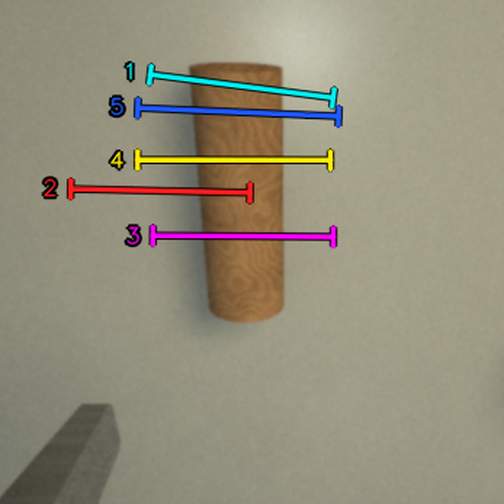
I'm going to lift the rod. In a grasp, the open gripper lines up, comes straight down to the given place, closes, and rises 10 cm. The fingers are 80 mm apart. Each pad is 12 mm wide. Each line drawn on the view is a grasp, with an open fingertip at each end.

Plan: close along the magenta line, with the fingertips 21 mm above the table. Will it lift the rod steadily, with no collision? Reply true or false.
true
